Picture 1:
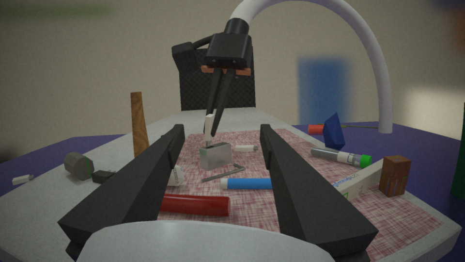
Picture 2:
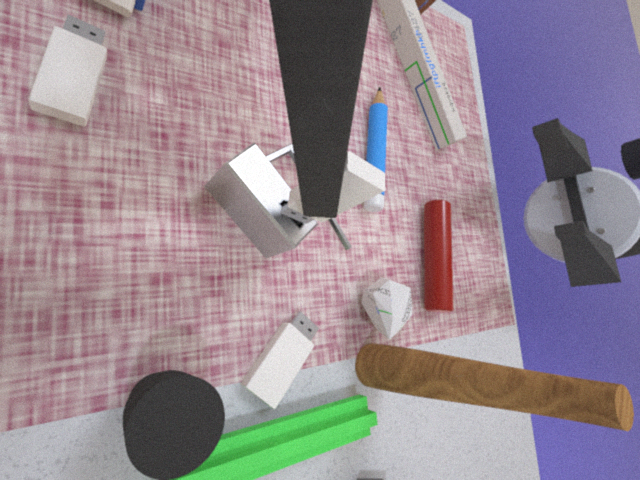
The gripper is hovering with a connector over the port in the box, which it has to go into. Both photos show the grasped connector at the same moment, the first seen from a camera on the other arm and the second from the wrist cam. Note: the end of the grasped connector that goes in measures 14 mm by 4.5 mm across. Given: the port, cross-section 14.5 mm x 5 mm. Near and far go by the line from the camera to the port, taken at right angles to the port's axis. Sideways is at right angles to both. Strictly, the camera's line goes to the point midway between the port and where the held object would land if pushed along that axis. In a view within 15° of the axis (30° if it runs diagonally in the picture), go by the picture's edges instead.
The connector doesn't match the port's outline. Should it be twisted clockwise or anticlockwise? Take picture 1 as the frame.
clockwise
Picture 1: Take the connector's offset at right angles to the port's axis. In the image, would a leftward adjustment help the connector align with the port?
No
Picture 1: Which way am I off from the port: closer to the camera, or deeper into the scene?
Deeper into the scene.
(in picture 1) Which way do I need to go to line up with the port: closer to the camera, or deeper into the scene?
Closer to the camera.
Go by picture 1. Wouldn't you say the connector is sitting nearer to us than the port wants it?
No
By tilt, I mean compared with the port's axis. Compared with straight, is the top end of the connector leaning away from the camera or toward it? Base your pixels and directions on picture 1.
Toward
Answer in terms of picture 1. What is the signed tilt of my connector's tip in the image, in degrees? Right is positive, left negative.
-6°
